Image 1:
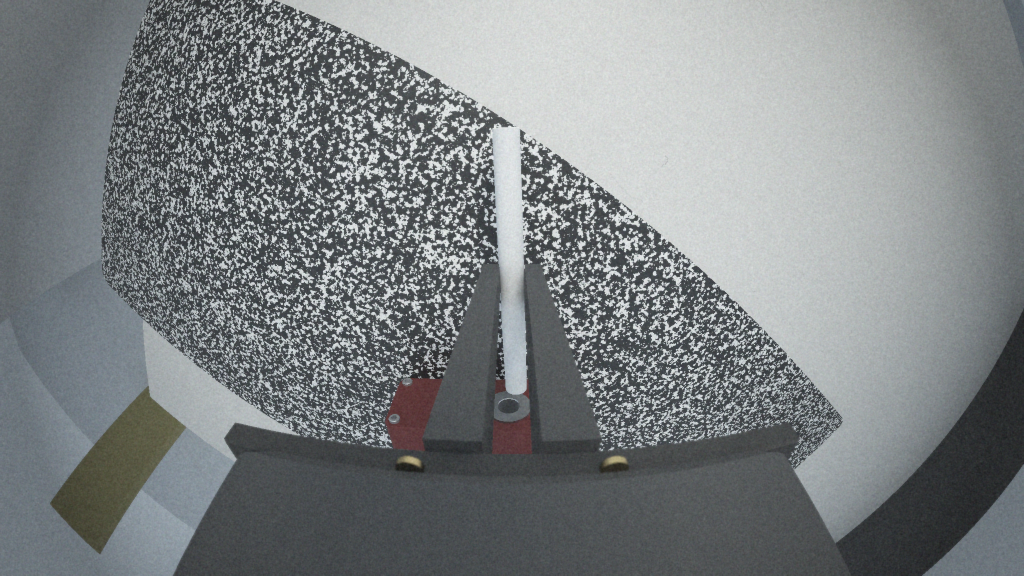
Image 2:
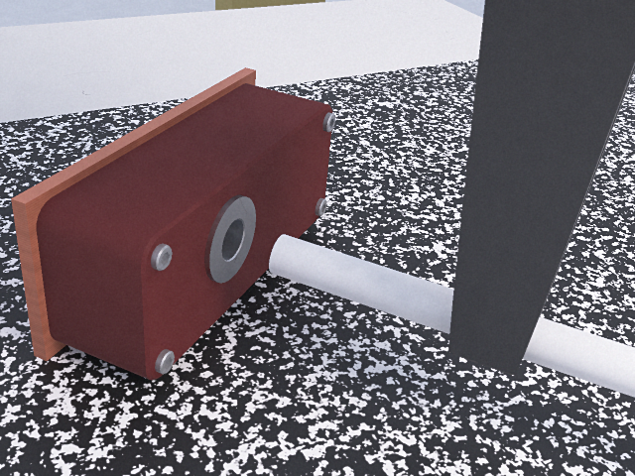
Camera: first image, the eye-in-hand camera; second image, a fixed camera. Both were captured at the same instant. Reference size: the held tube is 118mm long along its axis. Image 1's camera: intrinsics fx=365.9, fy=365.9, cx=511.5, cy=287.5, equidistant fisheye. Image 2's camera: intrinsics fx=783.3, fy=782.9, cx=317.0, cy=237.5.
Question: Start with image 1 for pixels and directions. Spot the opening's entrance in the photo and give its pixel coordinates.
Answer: (508, 405)

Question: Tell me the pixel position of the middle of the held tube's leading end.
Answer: (516, 387)

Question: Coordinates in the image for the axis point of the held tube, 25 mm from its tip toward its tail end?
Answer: (514, 345)

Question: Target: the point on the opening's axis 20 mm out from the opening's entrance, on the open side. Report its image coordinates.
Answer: (507, 376)

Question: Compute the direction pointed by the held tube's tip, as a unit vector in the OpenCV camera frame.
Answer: [0.04, 0.91, 0.41]

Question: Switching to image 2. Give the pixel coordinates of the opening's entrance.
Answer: (233, 240)

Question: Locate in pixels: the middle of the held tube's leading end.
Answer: (278, 253)

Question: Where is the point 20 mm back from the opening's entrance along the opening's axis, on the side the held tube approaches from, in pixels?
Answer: (302, 263)

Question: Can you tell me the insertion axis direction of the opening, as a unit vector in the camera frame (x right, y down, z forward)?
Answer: [-0.90, -0.29, 0.33]

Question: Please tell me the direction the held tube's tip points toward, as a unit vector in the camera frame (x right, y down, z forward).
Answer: [-0.91, -0.29, 0.30]

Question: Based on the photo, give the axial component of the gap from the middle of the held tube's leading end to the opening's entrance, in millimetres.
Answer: 15

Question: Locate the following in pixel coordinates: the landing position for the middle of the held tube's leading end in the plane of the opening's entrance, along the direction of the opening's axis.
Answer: (226, 236)

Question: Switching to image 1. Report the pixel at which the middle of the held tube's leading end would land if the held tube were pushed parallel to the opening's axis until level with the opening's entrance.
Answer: (516, 409)

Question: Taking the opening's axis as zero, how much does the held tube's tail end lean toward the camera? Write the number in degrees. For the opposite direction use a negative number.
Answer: -1

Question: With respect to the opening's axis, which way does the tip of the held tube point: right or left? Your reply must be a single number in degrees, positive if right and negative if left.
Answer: 1

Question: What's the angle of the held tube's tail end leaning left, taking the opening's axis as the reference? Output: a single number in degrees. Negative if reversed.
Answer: 1

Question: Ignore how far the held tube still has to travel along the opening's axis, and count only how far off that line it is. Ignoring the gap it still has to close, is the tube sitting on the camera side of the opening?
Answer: Yes

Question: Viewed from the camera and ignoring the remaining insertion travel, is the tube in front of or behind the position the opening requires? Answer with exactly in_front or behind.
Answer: in_front
